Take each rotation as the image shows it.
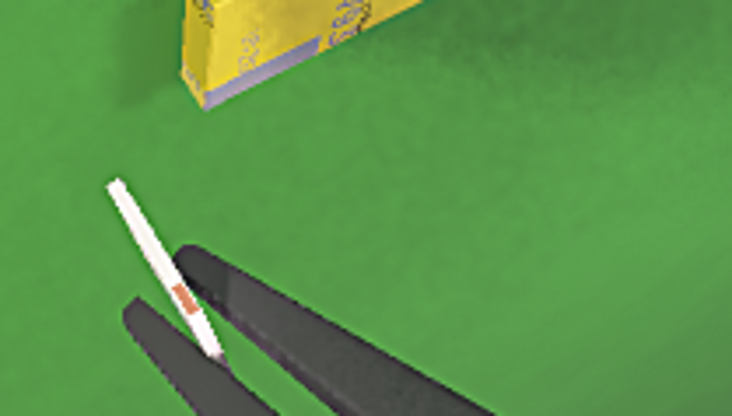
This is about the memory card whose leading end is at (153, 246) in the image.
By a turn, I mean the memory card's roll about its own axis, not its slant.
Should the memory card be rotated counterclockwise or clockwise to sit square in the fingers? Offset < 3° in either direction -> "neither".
Counterclockwise
